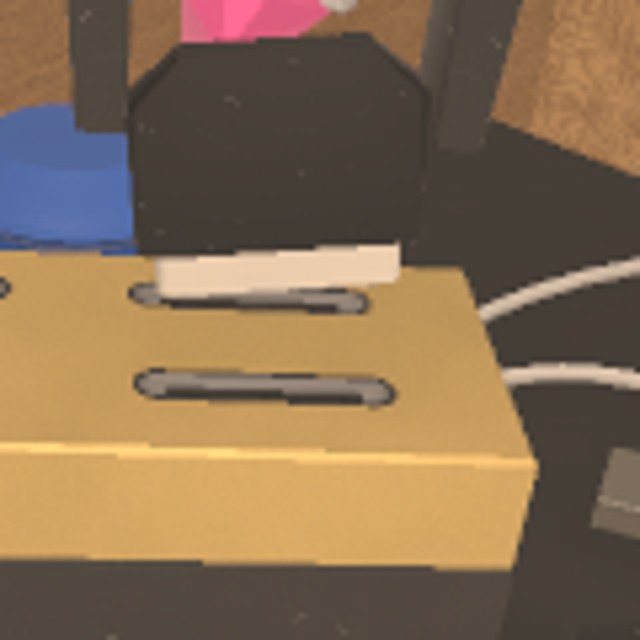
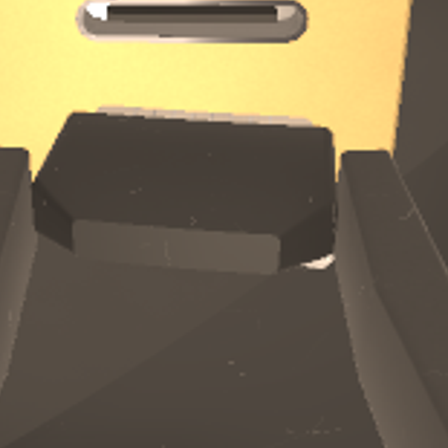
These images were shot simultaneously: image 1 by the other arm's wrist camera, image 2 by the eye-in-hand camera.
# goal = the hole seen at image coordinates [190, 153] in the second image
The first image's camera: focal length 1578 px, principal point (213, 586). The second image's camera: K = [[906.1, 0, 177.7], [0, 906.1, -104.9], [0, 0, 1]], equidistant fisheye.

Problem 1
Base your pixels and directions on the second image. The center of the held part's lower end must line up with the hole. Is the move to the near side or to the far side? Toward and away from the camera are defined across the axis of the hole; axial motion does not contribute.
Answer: Far side

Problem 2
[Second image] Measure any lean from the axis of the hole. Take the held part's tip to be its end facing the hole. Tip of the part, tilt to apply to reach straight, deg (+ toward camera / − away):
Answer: 4°

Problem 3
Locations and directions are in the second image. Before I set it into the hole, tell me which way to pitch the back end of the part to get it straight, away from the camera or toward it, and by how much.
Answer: Away from the camera by 4°

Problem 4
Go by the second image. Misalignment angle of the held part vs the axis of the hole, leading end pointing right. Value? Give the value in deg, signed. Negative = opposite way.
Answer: 7

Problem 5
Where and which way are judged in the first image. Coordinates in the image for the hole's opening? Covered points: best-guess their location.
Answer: (265, 388)

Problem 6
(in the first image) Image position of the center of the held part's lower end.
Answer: (278, 283)

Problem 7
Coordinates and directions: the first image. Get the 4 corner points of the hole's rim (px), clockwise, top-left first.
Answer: (141, 372), (384, 381), (390, 403), (142, 394)

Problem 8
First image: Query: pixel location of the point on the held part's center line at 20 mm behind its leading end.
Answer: (276, 144)

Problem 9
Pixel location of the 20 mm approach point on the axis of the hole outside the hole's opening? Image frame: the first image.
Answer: (281, 257)

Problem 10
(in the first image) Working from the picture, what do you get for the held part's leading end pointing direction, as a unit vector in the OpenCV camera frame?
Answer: [0.04, 0.80, 0.59]

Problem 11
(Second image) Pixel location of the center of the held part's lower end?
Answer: (203, 125)

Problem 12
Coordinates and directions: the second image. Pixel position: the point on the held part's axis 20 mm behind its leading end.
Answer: (187, 193)

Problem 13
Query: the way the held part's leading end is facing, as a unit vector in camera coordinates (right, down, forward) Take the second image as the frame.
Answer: [0.13, -0.22, 0.97]

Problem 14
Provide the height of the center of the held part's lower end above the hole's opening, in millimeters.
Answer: 10

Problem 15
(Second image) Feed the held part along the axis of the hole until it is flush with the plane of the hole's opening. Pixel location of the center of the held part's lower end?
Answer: (202, 94)

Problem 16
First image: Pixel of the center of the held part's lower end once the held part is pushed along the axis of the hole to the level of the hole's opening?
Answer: (271, 344)

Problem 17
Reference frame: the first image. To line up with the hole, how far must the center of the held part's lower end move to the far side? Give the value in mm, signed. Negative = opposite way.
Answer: -12
